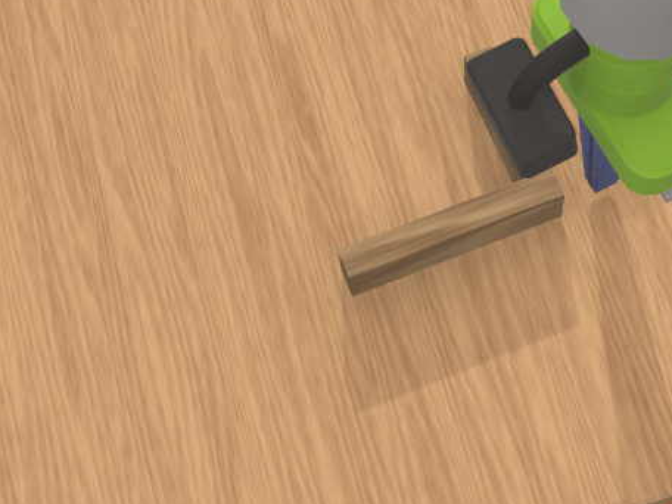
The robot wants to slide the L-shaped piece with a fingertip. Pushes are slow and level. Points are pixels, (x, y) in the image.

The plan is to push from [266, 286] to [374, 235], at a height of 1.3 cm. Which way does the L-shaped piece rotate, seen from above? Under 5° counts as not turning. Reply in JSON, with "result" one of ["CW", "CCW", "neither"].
{"result": "neither"}

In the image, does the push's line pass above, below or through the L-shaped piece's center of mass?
Through it

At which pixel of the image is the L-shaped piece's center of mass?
[474, 187]

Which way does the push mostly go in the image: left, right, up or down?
right
